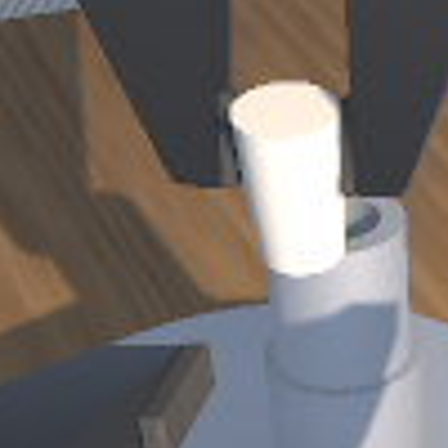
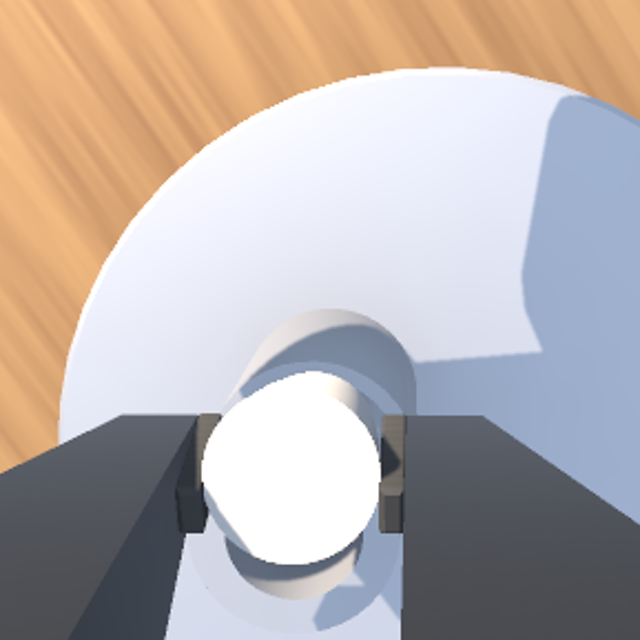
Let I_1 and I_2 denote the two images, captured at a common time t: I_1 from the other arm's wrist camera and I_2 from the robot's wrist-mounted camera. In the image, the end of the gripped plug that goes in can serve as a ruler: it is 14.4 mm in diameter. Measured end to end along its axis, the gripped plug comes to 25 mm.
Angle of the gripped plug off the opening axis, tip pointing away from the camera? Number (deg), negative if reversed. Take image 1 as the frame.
6

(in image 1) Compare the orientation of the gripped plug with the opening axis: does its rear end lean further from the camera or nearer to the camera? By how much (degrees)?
nearer, 6°

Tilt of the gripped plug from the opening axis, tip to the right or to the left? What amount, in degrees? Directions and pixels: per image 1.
right, 1°

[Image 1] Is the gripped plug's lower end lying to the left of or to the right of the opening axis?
left

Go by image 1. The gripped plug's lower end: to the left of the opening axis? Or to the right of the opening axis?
left

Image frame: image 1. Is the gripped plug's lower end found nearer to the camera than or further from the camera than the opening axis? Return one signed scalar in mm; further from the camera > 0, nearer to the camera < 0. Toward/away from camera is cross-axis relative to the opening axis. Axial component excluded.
-10.6

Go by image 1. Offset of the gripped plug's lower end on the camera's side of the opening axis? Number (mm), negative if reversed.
10.6
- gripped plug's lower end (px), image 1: (302, 249)
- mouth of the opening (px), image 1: (333, 218)
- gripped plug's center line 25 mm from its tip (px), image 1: (285, 110)
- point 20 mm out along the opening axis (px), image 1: (325, 105)
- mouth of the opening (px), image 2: (293, 534)
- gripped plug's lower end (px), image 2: (314, 432)
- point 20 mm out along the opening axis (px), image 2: (274, 608)
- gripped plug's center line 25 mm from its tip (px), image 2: (291, 476)
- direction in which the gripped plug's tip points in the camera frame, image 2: [-0.01, -0.11, 0.99]
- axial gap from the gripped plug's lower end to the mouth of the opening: 0.9 mm
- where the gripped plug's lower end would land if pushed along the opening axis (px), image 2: (315, 430)
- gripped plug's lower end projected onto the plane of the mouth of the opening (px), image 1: (303, 254)
